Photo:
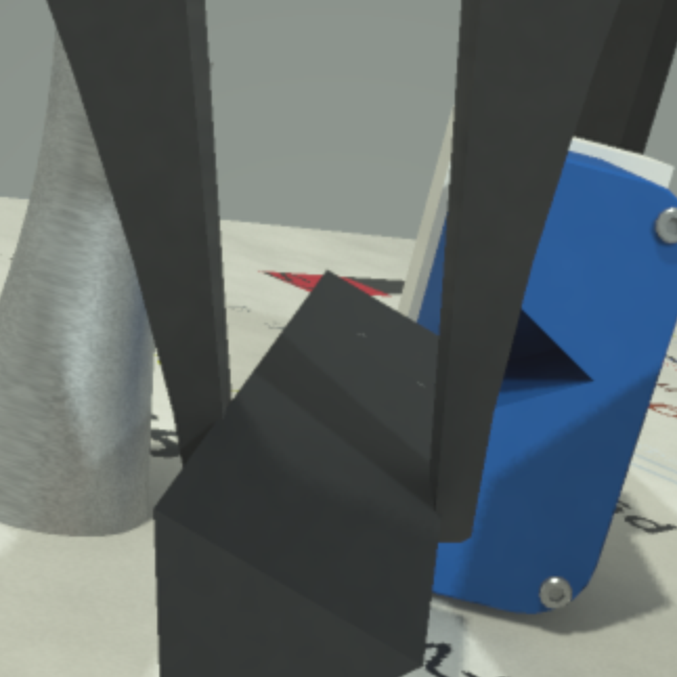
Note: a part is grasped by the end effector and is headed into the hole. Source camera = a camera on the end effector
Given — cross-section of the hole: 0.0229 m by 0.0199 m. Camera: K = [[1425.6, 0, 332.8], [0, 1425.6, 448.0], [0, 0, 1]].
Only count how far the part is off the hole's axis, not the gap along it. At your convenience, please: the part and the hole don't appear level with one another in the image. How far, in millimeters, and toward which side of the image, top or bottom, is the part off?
Toward the top, 6 mm
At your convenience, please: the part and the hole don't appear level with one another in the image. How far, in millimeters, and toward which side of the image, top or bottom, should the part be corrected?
Toward the bottom, 6 mm
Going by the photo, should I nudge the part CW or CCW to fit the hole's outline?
Nudge it 14° CW.
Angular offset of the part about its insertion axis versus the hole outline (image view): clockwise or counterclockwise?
counterclockwise
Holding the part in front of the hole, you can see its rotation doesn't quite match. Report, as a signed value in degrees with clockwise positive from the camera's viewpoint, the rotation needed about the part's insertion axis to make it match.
+14 degrees
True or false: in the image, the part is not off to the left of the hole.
False
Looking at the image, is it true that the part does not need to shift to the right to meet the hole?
No
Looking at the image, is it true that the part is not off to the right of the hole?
Yes
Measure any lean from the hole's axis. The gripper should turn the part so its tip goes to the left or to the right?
So the tip goes to the left.
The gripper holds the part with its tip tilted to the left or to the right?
The tip is tilted to the right.
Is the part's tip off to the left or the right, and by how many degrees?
The right, 6°
